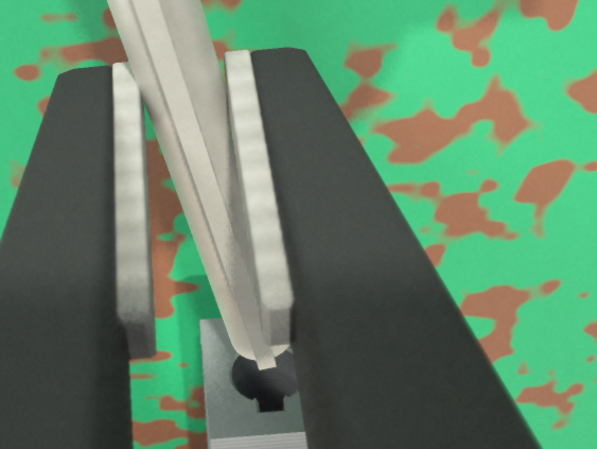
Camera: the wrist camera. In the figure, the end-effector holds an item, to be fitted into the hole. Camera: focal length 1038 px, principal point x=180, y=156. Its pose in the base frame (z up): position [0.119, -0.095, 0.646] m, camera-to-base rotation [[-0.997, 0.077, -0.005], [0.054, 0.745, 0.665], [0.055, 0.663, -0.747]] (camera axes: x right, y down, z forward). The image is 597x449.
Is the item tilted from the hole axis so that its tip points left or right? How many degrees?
right, 11°
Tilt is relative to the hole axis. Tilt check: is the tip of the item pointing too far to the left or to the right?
right
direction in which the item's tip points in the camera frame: [0.24, 0.70, 0.67]
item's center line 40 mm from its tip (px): x=168, y=45
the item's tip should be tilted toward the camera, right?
yes
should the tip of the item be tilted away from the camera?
no
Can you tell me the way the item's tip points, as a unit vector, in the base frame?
[-0.19, 0.98, -0.02]
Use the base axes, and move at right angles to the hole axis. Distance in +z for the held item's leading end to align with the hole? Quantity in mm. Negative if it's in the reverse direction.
-0.6
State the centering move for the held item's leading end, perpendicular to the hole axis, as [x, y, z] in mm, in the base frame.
[-0.5, 0.0, -0.6]
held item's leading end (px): x=262, y=332
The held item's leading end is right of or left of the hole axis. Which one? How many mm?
left, 0.5 mm
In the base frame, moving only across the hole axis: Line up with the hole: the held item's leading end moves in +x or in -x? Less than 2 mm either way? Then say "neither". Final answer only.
neither
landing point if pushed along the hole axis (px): x=262, y=375
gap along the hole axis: 7.7 mm
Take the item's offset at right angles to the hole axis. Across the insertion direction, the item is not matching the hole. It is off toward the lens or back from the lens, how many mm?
Toward the lens, 0.6 mm.
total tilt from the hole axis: 11°
